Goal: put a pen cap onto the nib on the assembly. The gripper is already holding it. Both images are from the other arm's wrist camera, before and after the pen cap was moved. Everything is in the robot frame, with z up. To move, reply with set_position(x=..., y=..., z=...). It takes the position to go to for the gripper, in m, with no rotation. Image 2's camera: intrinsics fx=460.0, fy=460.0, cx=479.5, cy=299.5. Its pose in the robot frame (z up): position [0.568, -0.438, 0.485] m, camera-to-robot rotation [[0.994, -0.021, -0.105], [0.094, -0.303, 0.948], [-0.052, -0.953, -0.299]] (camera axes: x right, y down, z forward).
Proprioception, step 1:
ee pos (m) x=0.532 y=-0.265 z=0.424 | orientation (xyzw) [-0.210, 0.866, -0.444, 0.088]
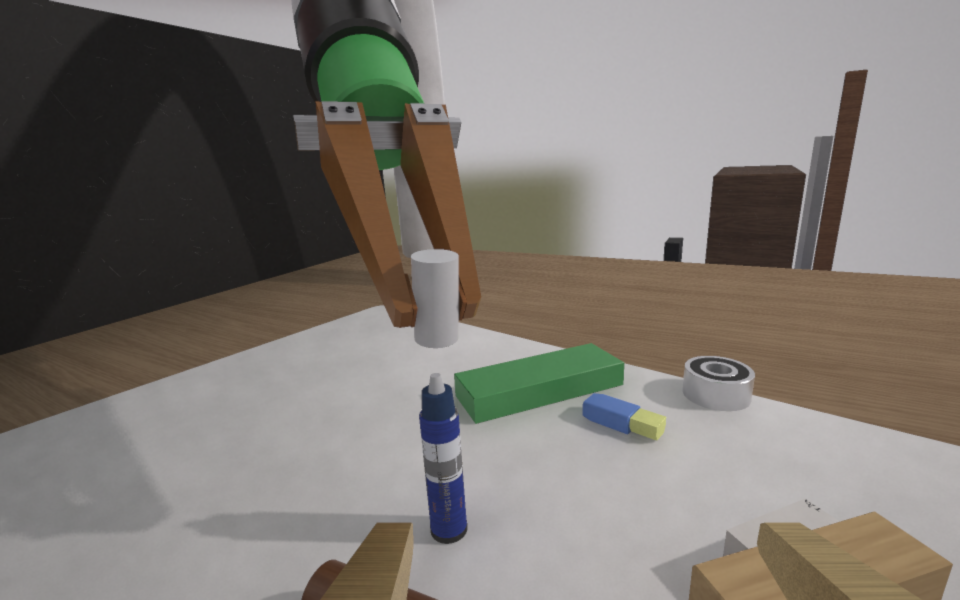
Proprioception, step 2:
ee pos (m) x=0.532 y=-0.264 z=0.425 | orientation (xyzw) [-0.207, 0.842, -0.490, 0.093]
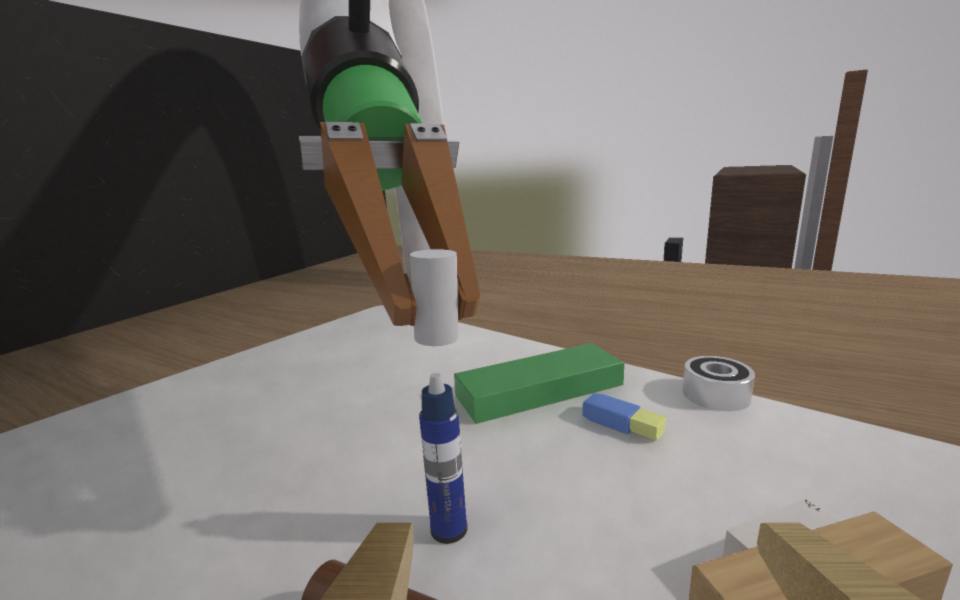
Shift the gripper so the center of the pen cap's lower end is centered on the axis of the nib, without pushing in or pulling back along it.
set_position(x=0.531, y=-0.268, z=0.425)
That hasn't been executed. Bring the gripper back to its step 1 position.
set_position(x=0.532, y=-0.265, z=0.424)
